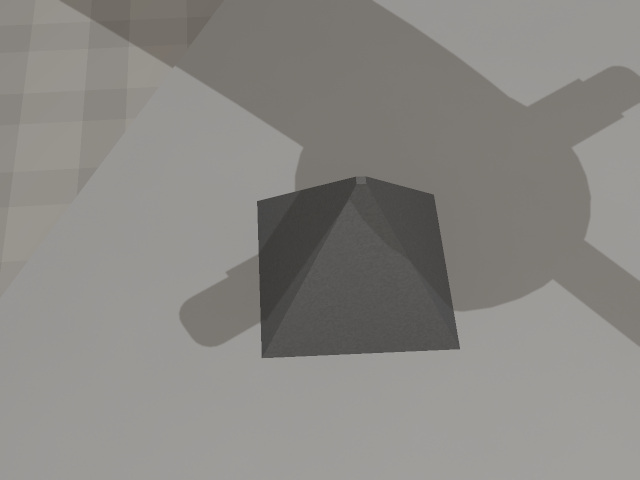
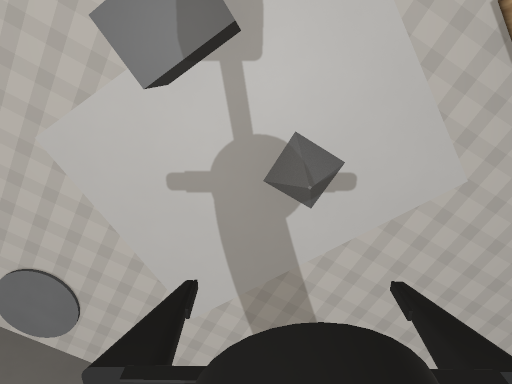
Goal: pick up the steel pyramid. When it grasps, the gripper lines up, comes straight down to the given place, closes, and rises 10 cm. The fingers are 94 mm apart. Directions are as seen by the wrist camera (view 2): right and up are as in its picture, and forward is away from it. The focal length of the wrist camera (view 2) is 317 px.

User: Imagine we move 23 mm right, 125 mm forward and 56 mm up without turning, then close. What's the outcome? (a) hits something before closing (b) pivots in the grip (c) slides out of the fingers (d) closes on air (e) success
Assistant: c

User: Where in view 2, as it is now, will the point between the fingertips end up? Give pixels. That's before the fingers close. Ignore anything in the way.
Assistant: [303, 180]
